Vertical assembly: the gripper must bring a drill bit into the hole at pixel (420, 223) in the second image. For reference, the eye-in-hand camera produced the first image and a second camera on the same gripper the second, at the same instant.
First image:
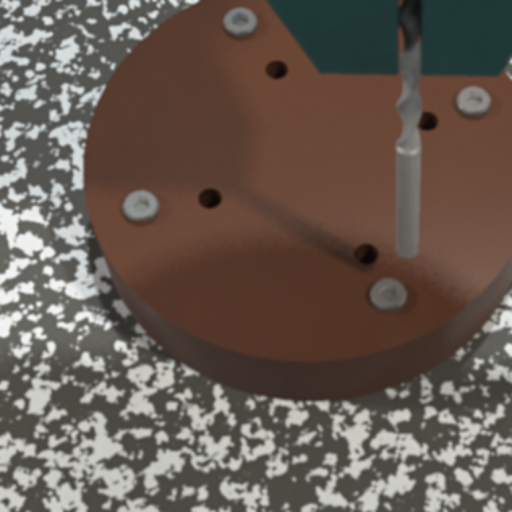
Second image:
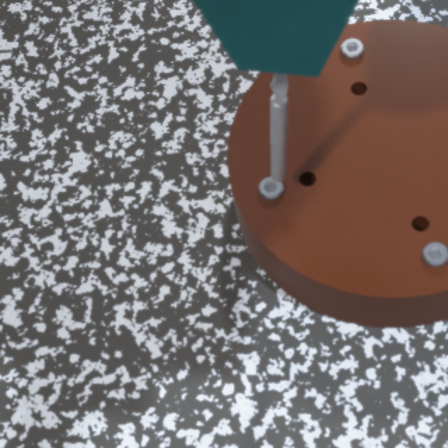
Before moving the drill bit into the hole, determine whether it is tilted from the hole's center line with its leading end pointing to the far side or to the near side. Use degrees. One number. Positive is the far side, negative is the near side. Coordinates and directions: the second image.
-1
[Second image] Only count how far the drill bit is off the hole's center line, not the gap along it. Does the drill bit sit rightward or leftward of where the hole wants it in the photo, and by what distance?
Leftward, 28.3 mm
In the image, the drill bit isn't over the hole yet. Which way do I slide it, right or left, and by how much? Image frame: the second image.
Right, 28.3 mm
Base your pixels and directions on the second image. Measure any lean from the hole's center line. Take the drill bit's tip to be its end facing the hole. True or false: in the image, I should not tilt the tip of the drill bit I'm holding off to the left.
True
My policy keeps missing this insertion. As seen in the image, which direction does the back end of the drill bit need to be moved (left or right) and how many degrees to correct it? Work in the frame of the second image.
Left, 4 degrees
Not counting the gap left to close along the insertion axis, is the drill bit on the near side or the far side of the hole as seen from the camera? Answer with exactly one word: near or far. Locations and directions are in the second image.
far
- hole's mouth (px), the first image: [426, 121]
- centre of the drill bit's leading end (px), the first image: [407, 250]
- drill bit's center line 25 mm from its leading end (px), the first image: [408, 143]
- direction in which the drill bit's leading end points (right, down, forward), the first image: [-0.03, 0.46, 0.89]
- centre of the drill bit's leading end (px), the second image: [278, 176]
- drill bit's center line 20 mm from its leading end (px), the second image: [278, 115]
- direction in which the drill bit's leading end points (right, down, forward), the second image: [-0.03, 0.46, 0.89]
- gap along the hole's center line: 10.1 mm
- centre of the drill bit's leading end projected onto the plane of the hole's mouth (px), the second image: [282, 202]
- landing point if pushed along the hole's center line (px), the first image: [405, 282]
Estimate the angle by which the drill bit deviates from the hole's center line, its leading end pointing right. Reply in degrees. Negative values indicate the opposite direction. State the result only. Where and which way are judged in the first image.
1
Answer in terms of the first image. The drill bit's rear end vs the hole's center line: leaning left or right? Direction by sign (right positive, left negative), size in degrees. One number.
-1
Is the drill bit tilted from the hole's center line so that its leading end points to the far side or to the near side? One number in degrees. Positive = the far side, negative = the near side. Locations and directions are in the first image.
-4
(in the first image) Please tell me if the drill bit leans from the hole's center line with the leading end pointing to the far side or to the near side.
near side
